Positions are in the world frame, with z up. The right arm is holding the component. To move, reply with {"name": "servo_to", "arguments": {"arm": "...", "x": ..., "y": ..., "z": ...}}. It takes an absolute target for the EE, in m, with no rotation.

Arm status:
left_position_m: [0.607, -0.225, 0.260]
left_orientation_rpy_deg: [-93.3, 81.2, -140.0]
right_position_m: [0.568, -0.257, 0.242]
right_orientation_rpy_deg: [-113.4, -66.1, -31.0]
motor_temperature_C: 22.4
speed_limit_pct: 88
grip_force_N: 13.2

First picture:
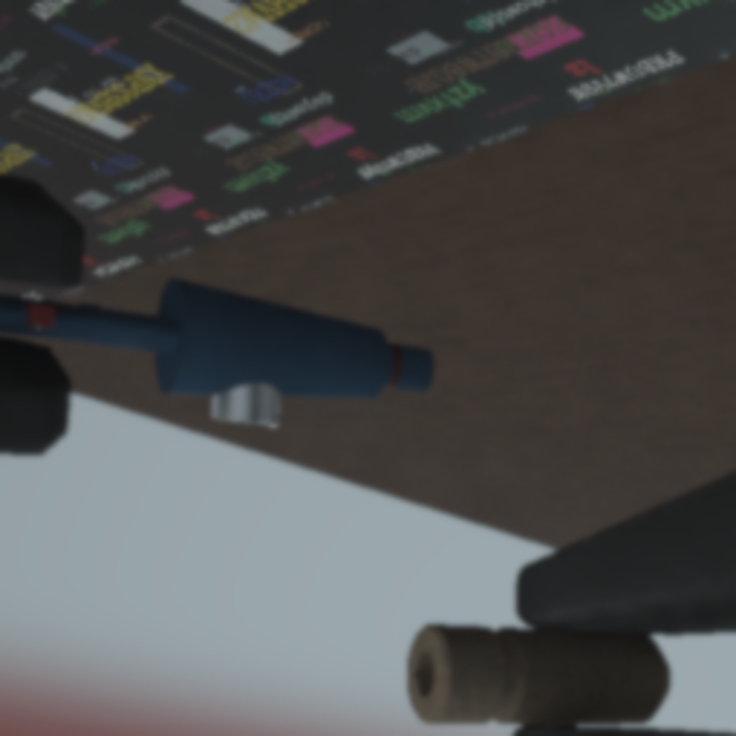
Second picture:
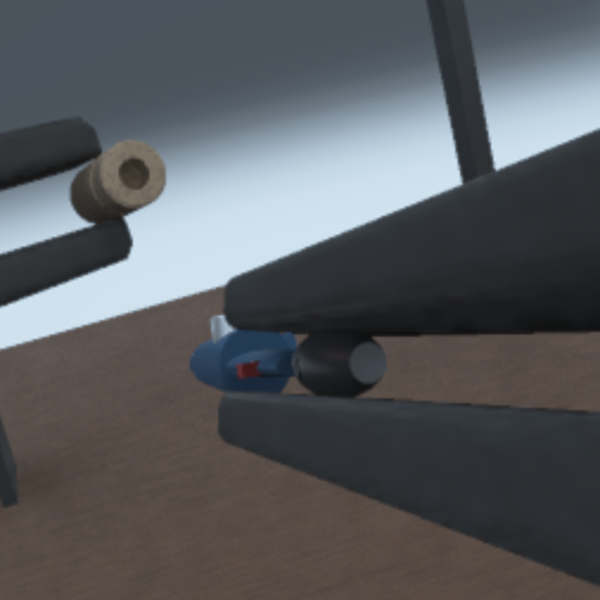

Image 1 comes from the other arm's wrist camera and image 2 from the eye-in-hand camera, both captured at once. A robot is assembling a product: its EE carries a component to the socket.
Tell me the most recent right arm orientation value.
[-113.4, -66.1, -31.0]
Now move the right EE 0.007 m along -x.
{"name": "servo_to", "arguments": {"arm": "right", "x": 0.561, "y": -0.257, "z": 0.242}}
